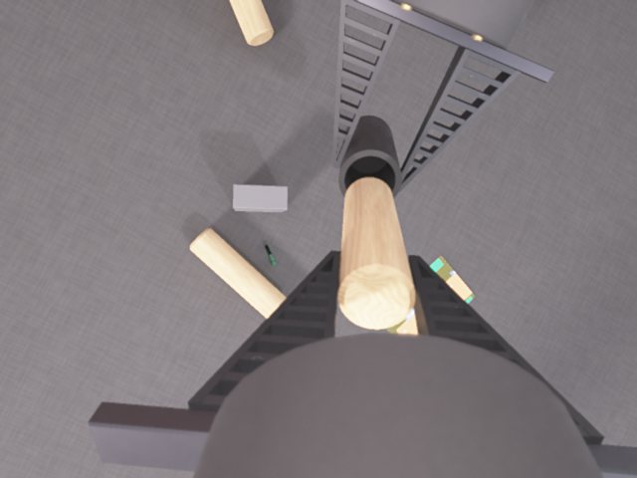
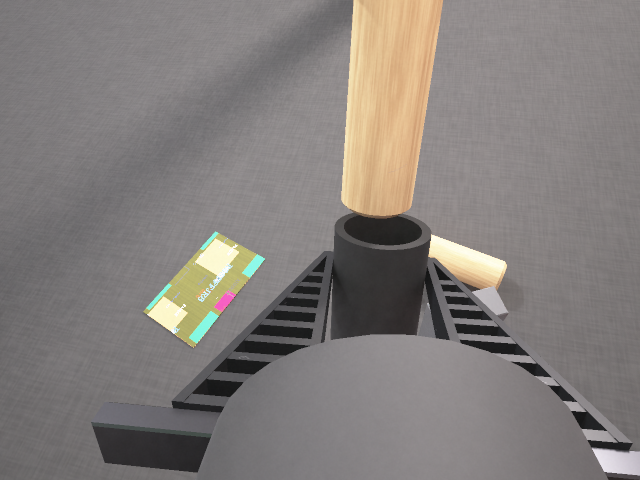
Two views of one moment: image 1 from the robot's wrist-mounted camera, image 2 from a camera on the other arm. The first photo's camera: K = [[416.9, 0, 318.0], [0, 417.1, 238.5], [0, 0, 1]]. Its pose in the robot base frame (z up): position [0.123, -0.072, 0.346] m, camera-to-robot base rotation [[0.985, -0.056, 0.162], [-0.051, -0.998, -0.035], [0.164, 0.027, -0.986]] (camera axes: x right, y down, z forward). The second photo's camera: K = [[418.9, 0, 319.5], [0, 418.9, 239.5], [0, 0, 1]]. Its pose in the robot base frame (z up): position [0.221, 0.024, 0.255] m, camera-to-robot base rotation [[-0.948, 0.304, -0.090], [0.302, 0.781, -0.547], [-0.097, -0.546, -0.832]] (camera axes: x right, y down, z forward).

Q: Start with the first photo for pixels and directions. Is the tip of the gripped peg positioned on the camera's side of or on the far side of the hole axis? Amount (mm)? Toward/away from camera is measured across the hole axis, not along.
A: 8.2 mm to the far side
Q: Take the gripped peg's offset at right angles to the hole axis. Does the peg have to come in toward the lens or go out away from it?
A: in
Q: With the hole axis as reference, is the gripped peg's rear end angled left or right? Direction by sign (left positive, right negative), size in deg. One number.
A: -0.8
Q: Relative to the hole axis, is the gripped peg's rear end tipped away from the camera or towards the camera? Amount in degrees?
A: 4.2° towards
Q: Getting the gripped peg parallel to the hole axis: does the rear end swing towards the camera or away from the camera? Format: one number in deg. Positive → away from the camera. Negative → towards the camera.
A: +4.2
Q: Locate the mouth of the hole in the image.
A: (369, 180)
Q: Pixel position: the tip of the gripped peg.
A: (368, 199)
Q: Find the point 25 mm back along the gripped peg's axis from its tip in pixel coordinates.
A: (370, 217)
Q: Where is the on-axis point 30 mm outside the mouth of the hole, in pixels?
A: (371, 205)
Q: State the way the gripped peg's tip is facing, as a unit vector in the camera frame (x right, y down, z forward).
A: [0.08, -0.43, 0.90]
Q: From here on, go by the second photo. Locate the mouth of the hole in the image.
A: (382, 228)
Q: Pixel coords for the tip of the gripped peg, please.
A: (375, 205)
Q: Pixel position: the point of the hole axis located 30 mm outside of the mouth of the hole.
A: (390, 139)
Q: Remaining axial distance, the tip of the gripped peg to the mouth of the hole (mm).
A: 5.2 mm
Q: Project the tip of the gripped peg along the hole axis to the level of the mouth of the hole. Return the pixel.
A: (374, 218)
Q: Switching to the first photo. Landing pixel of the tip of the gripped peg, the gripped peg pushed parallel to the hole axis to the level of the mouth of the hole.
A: (368, 195)
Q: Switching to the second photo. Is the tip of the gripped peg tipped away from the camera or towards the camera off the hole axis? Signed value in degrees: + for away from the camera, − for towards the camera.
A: +4.1
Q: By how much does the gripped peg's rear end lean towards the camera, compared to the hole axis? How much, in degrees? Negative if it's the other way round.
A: +4.1
